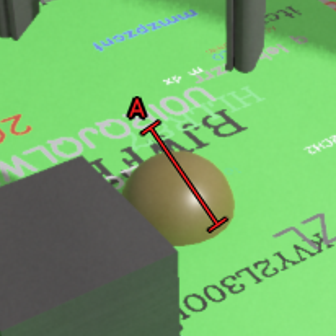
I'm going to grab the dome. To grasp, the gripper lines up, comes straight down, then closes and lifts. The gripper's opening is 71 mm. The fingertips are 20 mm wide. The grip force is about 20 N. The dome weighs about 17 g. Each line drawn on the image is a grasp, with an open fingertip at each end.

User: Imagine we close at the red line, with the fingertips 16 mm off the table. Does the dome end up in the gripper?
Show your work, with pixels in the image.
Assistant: Open fingertips: (150, 127) and (217, 224)
Way in: clear.
The fingers overlap it by 8 mm from their tips.
They meet a corner or a slope.
That's too steep for friction to hold.
Answer: No.
